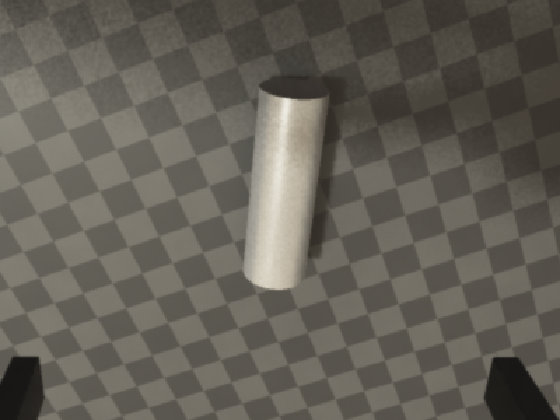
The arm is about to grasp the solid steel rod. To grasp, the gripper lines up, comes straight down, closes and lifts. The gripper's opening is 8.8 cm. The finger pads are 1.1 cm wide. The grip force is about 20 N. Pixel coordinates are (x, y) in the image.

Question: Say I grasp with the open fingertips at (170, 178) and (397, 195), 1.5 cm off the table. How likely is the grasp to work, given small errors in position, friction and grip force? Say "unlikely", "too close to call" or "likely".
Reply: too close to call
